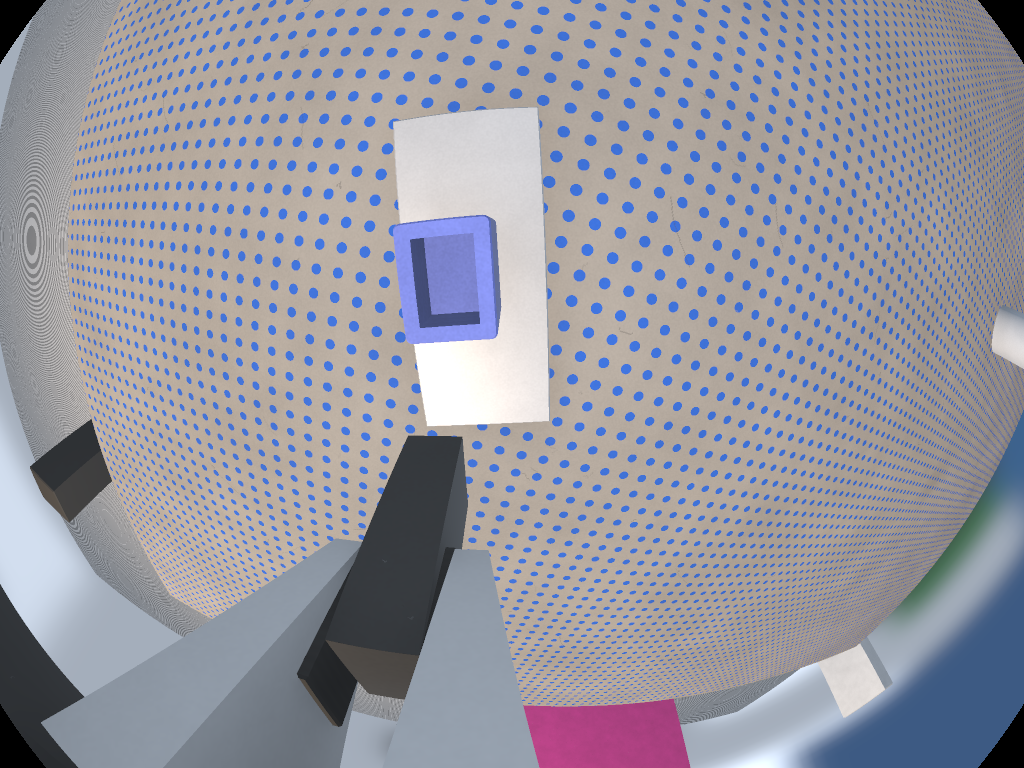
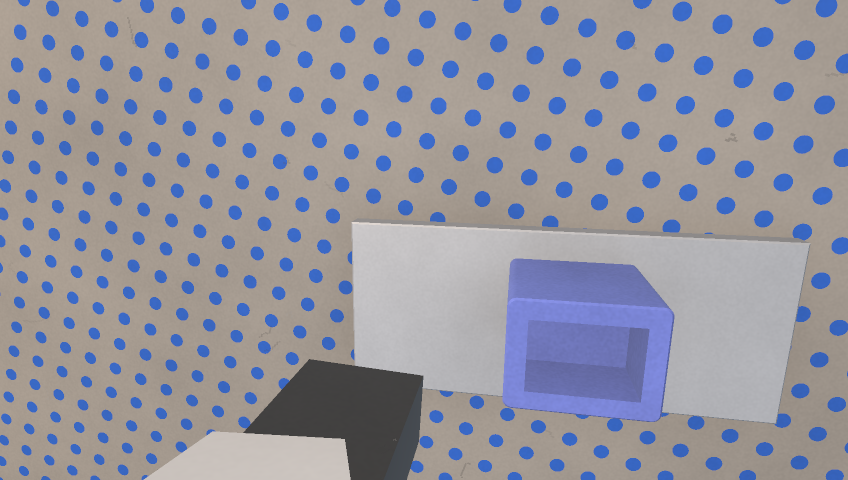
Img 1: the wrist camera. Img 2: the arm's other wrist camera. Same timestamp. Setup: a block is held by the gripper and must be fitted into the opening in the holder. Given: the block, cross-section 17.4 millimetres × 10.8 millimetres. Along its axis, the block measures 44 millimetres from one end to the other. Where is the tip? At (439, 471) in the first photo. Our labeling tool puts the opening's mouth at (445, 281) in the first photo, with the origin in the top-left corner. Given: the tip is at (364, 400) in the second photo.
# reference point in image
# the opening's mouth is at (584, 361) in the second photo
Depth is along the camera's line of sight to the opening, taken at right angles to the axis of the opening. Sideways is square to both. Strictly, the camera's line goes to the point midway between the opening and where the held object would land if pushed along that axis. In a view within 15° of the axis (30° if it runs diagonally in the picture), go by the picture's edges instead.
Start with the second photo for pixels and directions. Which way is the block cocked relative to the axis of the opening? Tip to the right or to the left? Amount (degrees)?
0 deg
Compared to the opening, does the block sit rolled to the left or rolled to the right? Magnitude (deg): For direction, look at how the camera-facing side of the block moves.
3 deg right
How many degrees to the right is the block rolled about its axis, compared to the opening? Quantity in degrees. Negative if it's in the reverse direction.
3
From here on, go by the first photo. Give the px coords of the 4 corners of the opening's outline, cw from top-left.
(409, 239), (473, 232), (480, 323), (419, 328)
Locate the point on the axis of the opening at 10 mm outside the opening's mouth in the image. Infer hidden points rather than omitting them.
(436, 288)
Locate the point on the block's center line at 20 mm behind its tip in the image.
(420, 543)
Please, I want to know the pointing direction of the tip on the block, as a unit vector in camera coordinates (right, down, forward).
[0.00, -0.40, 0.92]
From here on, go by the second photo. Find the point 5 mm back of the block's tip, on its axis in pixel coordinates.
(353, 418)
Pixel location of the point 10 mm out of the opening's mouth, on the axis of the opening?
(592, 388)
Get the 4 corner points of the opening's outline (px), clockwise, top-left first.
(528, 319), (649, 328), (640, 402), (524, 391)
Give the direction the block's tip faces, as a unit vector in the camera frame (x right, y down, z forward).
[0.17, -0.22, 0.96]
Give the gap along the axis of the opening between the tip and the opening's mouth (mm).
23.3
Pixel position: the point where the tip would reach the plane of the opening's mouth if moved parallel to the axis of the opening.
(399, 337)
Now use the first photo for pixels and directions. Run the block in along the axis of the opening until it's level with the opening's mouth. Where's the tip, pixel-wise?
(454, 417)
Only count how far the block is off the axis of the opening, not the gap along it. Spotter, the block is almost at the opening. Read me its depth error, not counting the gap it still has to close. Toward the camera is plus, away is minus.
-30.7 mm
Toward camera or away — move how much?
30.7 mm toward the camera.
